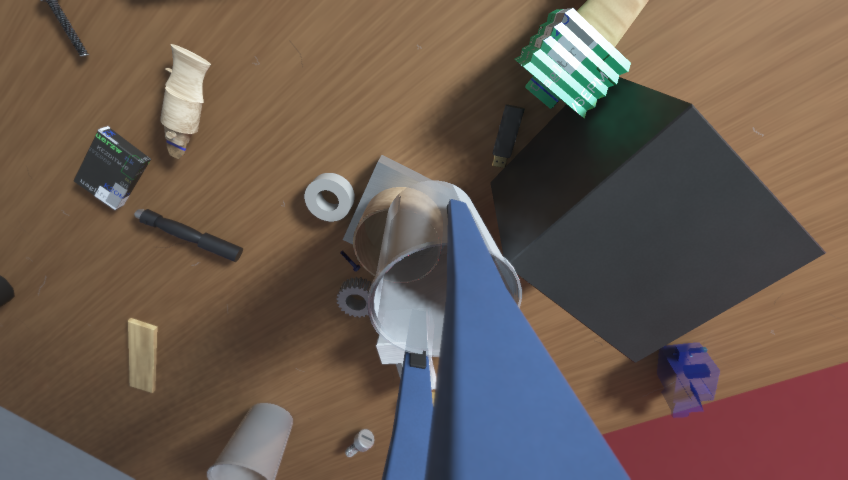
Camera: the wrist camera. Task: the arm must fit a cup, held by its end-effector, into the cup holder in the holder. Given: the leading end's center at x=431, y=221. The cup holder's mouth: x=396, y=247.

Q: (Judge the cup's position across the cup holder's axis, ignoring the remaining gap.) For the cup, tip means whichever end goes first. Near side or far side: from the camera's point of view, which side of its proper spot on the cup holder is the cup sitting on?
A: Near side
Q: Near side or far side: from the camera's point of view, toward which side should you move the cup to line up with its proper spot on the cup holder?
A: Far side
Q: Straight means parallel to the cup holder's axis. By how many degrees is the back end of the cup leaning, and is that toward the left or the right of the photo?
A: 9.3°, toward the right.
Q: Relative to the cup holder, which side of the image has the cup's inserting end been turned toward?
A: Left
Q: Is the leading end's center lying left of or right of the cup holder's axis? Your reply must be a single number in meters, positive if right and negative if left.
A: 0.0158
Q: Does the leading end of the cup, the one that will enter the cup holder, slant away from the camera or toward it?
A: toward
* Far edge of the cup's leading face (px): x=422, y=256
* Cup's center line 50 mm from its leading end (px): x=441, y=282
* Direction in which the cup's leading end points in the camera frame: [-0.07, -0.56, 0.83]
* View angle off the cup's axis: 31.6°
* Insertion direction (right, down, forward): [0.08, -0.51, 0.86]
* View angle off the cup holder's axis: 33.3°
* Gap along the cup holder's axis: 0.0088 m
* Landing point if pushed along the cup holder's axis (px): x=432, y=213
